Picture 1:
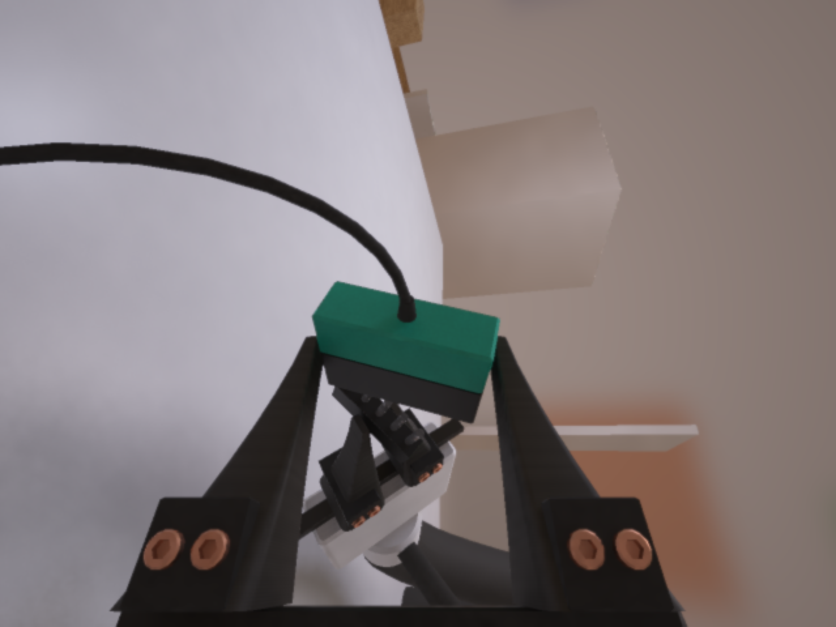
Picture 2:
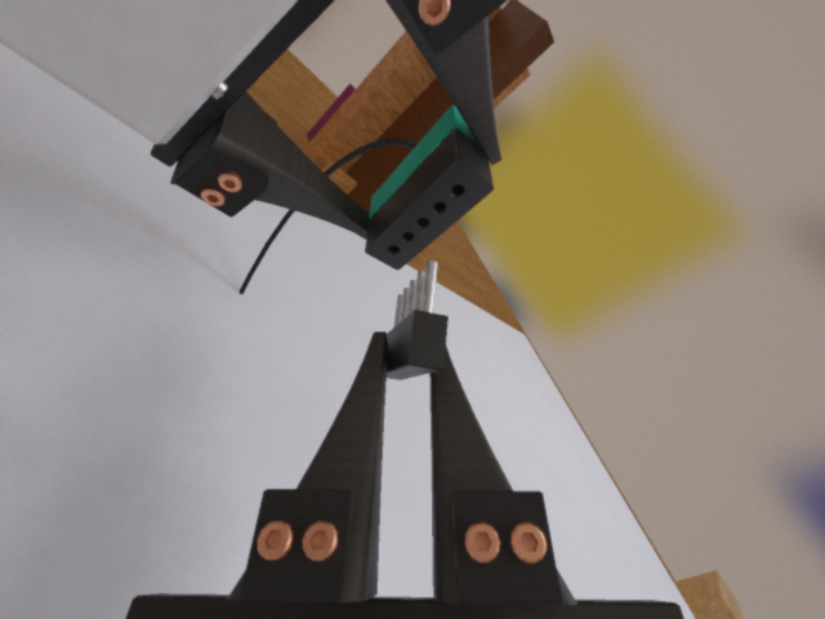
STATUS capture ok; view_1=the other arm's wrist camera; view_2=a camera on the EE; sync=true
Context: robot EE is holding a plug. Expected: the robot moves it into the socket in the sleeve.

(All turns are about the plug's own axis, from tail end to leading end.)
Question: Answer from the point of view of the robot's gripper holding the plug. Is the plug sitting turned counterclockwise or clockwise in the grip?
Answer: clockwise
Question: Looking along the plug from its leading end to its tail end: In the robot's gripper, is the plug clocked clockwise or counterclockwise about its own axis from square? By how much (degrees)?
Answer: counterclockwise, 17 deg
